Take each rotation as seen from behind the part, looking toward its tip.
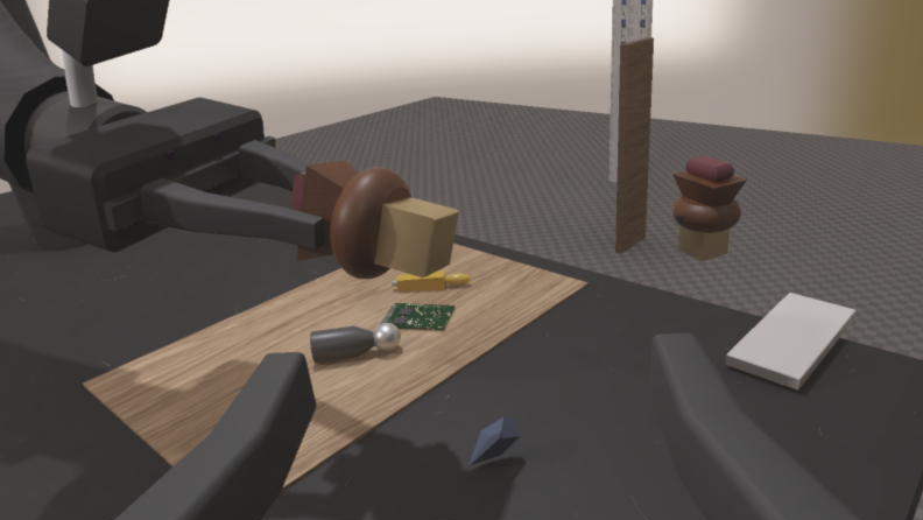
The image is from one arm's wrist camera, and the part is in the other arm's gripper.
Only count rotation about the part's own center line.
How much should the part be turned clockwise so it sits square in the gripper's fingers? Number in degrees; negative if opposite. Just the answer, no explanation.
+13.5

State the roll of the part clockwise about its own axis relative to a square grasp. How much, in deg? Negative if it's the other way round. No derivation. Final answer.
-13.5
